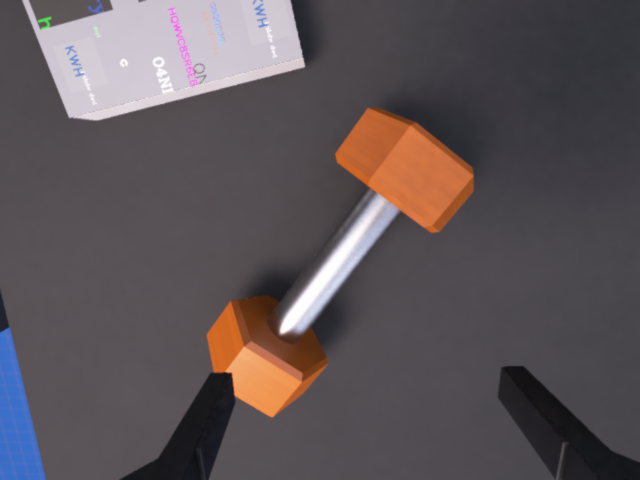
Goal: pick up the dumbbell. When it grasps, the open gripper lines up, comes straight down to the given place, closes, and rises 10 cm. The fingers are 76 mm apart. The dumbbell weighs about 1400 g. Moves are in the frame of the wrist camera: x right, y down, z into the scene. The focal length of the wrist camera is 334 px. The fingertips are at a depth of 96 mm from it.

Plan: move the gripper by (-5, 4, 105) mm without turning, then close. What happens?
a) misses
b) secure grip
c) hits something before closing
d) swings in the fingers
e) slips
c

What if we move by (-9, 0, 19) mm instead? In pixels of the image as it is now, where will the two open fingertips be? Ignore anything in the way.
(223, 362) and (443, 357)

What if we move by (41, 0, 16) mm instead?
(368, 366) and (597, 361)

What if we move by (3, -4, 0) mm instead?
(243, 374) and (508, 368)

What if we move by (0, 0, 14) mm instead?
(244, 368) and (476, 363)

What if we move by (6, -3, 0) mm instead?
(255, 376) and (520, 371)

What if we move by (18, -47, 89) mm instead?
(308, 231) and (446, 227)

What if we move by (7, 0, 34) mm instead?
(275, 348) and (470, 344)
